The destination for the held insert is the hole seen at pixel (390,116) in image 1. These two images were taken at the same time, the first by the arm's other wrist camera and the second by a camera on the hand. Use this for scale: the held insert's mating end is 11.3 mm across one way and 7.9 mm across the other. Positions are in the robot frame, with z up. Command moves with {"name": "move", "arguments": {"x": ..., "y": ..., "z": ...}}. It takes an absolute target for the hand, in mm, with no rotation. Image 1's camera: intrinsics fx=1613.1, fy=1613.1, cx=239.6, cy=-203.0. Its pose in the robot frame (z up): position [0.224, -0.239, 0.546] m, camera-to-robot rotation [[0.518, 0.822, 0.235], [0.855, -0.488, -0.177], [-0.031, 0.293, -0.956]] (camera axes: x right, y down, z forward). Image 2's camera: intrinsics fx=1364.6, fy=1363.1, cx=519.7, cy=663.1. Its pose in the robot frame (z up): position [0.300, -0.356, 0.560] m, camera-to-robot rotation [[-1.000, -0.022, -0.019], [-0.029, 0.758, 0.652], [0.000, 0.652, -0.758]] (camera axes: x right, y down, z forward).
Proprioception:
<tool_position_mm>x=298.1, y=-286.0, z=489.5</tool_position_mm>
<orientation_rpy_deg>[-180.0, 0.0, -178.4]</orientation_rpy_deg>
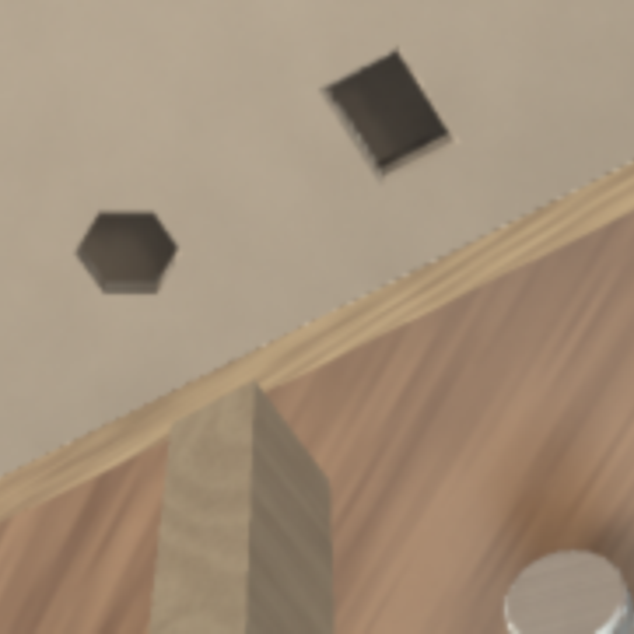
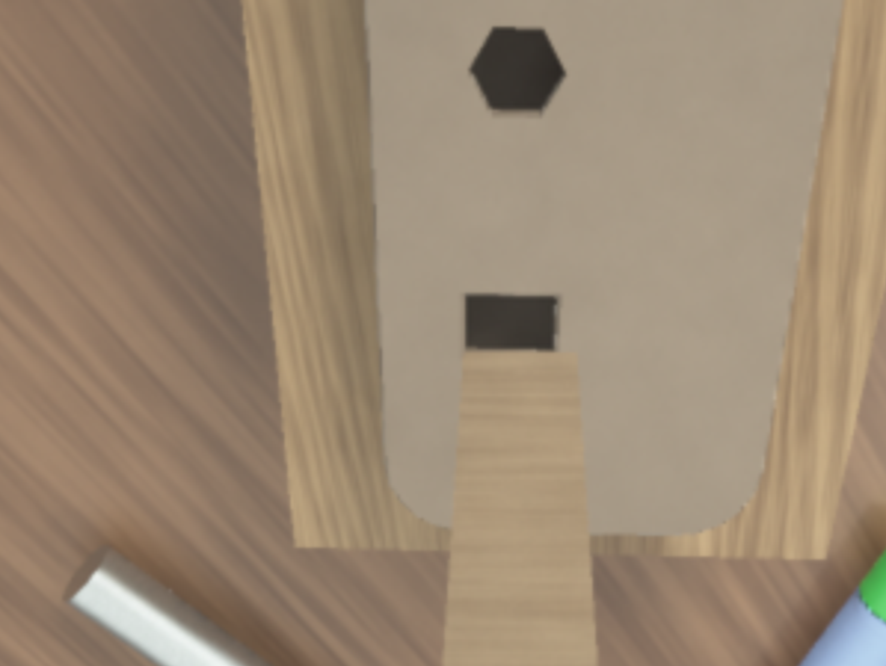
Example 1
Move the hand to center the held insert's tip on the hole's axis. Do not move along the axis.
{"name": "move", "arguments": {"x": 299.0, "y": -270.8, "z": 489.5}}
